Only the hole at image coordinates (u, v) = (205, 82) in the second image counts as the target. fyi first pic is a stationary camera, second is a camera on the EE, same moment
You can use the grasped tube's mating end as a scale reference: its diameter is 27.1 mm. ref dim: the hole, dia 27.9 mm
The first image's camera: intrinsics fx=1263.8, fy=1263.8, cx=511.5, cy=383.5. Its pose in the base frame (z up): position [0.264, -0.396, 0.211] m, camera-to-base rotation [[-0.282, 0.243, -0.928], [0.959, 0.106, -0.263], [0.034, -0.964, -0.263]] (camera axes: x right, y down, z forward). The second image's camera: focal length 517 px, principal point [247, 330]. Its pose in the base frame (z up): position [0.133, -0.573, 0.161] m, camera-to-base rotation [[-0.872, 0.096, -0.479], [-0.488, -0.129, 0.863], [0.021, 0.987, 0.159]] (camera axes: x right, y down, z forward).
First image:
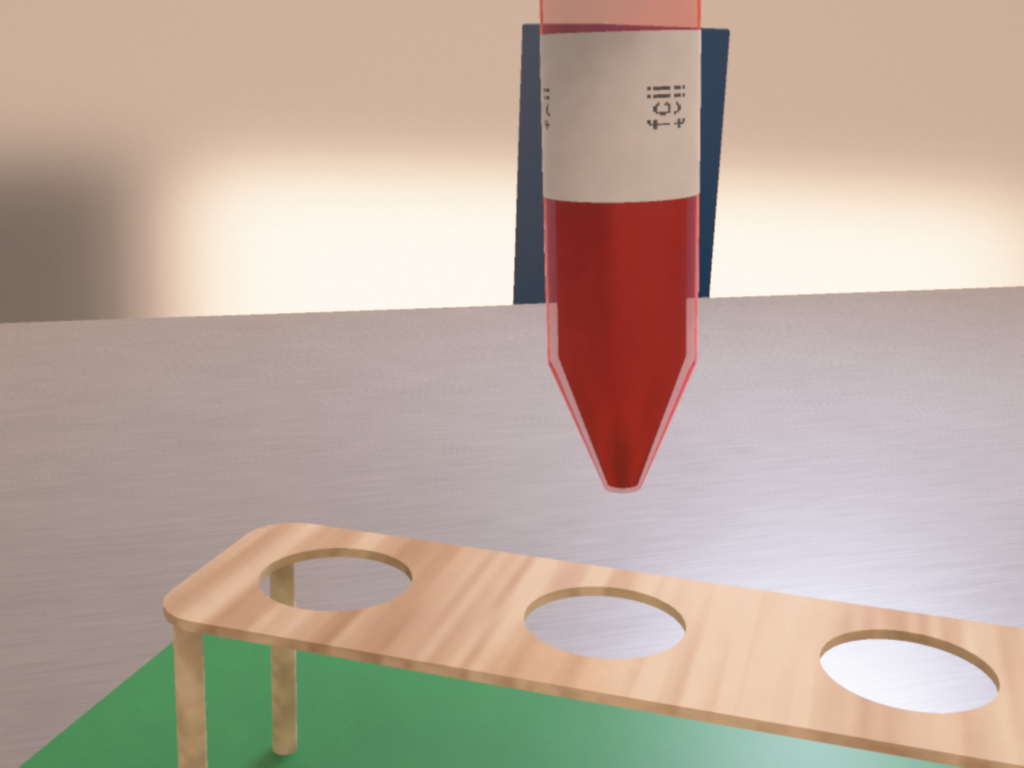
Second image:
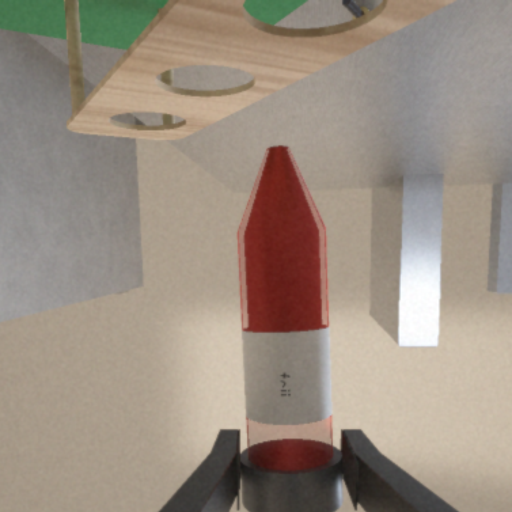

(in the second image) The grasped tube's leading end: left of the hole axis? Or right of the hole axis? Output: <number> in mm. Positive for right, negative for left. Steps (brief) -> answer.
Leading end at [277, 148], hole at [205, 82]
Gap along the axis ≈ 16.5 mm
Pushed straight in, it lands at [277, 90]
Its miss has a component of 71.2 px right
Scale that way ≈ 3.49 px/mm
Offset = 71.2 / 3.49 = 20.4 mm
=> 20.4
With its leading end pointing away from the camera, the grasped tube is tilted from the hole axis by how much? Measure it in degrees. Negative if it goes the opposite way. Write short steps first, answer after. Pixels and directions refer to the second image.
If it were straight, the grasped tube would be seen about 80° from end-on
It's seen about 77° from end-on
Its back end leans 80 - 77 = 3° toward the camera, so its leading end points away from the camera
=> 3
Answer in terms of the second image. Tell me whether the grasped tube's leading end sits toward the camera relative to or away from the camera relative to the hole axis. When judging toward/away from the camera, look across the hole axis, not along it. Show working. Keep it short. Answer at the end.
The second image: leading end at [277, 148], hole at [205, 82]
The first image: leading end at [622, 487], hole at [604, 620]
Let g be the gap along the axis, d the offset away from the second image's camera, and s the offset to the right in the second image
s ≈ 20.4 mm
In the second image it looks 17.9 mm out along the axis: 0.96 g + 0.28 d - 0.02 s = 17.9
In the first image it looks 1.9 mm across the axis (right is positive): 0.95 d - 0.31 s = 1.9
Solving: g = 16.5 mm, d = 8.7 mm
=> away
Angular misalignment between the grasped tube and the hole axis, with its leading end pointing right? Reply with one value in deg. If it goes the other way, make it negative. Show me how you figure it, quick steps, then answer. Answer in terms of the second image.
Leading end at [277, 148]
50 mm back along its center line: [284, 314]
If it were straight, that would be at [279, 313]
The difference has a component of 4.3 px right
At about 3.2 px/mm, that's 4.3 / 3.2 = 1.3 mm
Its back end leans asin(1.3 / 50) = 1° that way, so its leading end points left
=> -1
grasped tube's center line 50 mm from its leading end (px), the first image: [621, 217]
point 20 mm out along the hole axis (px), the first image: [611, 511]
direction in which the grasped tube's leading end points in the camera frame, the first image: [0.03, 0.97, 0.25]
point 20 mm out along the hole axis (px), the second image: [208, 157]
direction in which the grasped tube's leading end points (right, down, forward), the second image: [-0.05, -0.99, -0.10]
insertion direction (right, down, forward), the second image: [-0.02, -0.99, -0.16]
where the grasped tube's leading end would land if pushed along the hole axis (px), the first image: [617, 569]
